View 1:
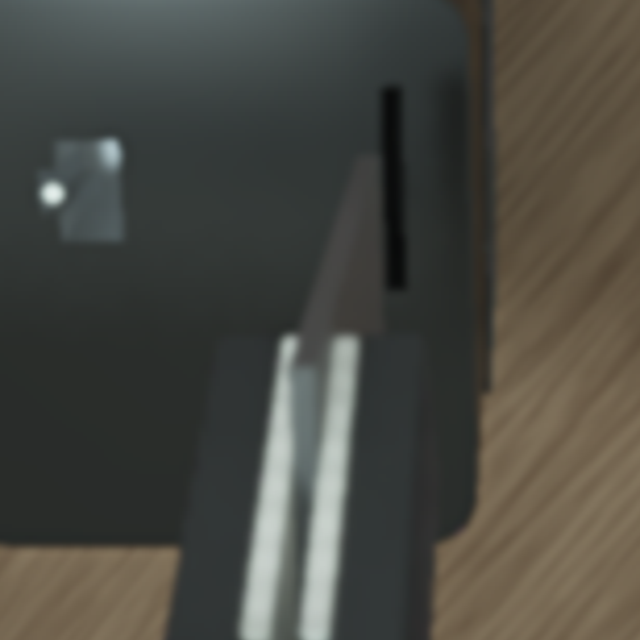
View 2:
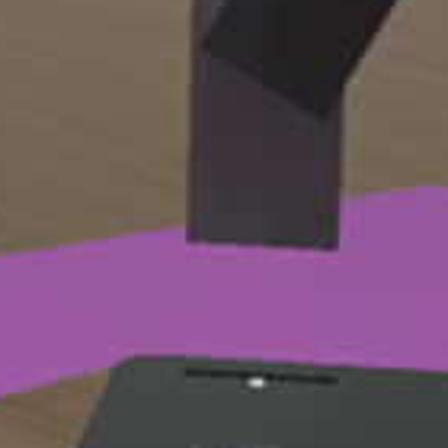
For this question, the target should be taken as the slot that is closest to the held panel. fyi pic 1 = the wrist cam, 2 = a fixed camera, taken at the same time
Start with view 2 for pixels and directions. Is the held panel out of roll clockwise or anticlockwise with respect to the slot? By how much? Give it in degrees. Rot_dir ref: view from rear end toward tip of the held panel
0 degrees
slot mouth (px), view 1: (393, 190)
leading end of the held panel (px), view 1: (371, 270)
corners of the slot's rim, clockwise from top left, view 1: (379, 86), (402, 86), (407, 291), (385, 291)
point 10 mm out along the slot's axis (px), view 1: (385, 225)
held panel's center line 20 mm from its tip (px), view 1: (346, 371)
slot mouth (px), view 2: (259, 376)
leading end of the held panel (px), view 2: (262, 245)
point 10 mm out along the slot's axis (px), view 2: (261, 316)
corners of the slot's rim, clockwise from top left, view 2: (184, 369), (336, 378), (335, 383), (182, 374)
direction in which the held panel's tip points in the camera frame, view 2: [-0.03, 0.94, 0.34]
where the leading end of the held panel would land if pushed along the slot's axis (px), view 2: (258, 376)
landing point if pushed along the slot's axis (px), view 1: (392, 188)
